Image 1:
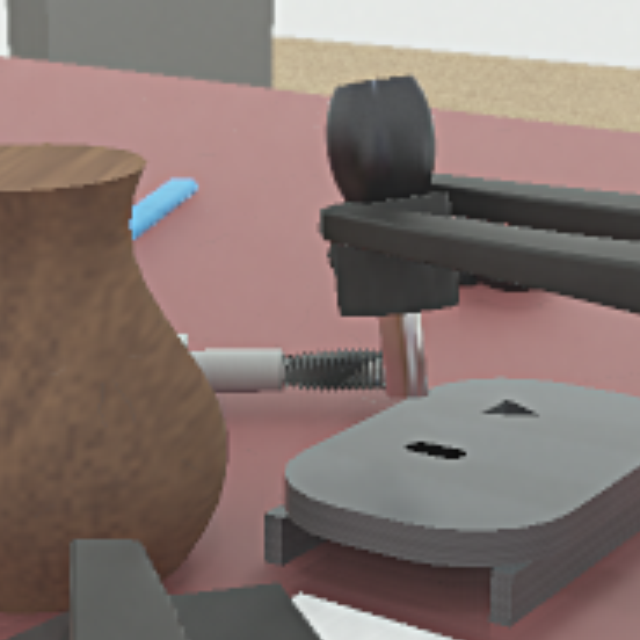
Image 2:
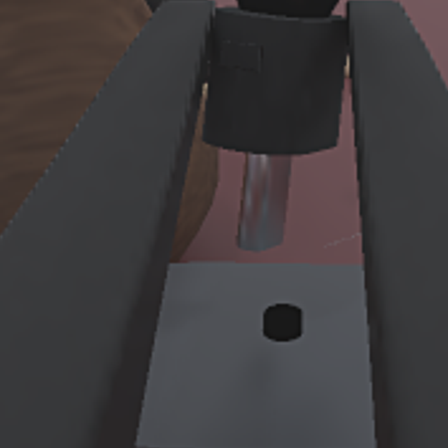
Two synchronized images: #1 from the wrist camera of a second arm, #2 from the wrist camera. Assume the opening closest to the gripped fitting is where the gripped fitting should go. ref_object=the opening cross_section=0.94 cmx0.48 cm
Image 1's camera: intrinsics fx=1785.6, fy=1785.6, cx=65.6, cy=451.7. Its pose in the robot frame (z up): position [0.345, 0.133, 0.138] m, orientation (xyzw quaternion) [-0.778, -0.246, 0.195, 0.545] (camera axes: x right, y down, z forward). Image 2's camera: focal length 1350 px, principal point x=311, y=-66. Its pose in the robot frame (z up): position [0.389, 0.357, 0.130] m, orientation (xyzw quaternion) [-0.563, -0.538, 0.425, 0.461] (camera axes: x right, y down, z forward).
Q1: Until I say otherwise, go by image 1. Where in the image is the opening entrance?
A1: x=435, y=450
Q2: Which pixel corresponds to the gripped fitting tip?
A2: x=407, y=396
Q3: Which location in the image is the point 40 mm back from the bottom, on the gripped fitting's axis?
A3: x=378, y=120
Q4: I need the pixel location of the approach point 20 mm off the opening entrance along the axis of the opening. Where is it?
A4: x=440, y=319
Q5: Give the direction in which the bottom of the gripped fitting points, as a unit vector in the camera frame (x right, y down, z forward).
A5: [0.13, 0.98, 0.14]
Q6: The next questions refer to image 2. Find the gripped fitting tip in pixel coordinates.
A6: x=260, y=244
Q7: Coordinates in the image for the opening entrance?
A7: x=282, y=322
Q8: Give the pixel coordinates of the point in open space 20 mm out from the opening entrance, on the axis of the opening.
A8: x=285, y=168
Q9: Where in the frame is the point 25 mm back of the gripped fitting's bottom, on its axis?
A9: x=281, y=42
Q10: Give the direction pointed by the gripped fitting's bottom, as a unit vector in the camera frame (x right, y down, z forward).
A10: [-0.11, 0.99, 0.01]
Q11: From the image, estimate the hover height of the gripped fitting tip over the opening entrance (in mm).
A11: 8.6 mm
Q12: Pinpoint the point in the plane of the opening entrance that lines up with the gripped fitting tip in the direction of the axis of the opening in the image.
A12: x=259, y=308
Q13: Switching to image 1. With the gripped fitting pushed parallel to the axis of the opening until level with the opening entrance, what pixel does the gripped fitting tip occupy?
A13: x=406, y=451
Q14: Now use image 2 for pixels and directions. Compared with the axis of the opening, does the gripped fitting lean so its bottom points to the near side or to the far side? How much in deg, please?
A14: Near side, 12°
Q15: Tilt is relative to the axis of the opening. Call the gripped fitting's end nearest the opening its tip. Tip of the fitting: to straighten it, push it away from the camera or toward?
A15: Away
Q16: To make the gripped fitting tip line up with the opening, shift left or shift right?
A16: Right
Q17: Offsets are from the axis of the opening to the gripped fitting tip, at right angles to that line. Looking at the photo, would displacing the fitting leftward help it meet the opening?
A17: No
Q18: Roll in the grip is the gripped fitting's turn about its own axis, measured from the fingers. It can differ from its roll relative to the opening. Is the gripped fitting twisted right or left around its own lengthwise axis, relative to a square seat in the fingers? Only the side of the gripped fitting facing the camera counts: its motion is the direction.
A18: Left
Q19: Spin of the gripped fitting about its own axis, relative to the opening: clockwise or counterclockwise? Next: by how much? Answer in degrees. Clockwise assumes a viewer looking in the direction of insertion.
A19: Clockwise, 27°
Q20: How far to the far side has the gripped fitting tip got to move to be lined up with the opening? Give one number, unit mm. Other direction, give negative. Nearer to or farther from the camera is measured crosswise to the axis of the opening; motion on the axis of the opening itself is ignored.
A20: -3.3
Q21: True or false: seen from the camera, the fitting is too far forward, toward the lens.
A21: False
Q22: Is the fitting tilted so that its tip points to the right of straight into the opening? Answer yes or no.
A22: no
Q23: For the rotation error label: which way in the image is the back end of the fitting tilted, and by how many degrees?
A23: Right, 5°
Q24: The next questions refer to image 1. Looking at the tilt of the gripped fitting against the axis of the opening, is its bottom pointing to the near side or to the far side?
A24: Near side
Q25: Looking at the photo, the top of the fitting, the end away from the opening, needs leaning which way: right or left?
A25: right
